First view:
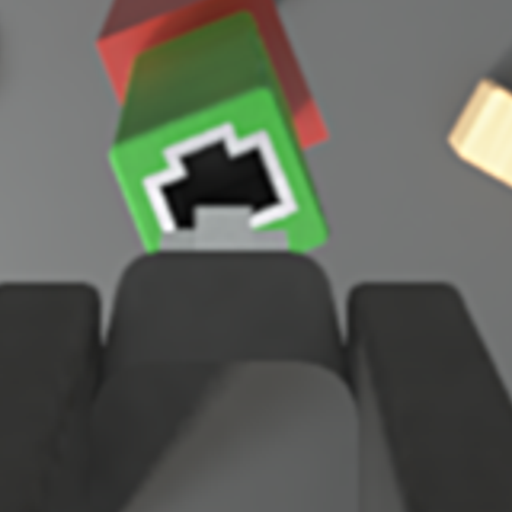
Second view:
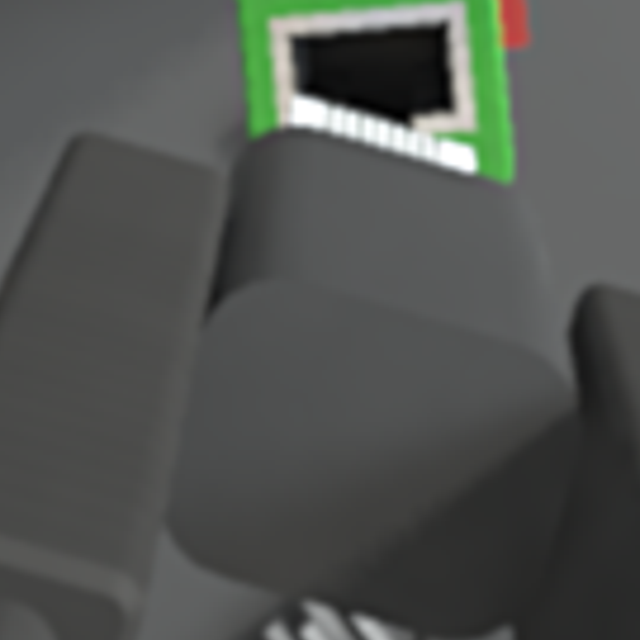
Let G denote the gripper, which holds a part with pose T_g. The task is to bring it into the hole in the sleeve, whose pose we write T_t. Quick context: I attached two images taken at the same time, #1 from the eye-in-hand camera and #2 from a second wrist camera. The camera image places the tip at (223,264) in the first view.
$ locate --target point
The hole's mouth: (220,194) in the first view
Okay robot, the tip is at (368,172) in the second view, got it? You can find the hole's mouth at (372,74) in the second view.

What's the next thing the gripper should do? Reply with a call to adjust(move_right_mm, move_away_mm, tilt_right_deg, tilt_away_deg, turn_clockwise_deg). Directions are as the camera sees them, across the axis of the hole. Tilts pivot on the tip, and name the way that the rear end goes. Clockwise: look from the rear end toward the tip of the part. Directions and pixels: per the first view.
adjust(0.1, -0.1, 1, 0, -22)
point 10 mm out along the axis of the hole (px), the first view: (222,224)
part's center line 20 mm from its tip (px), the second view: (368,304)
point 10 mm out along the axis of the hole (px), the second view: (369,116)
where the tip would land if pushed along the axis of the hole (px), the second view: (374,73)
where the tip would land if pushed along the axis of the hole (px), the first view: (219,195)
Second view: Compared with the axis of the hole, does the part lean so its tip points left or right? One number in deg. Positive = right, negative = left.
-1
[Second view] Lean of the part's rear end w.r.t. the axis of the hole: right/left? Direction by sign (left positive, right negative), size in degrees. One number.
-1
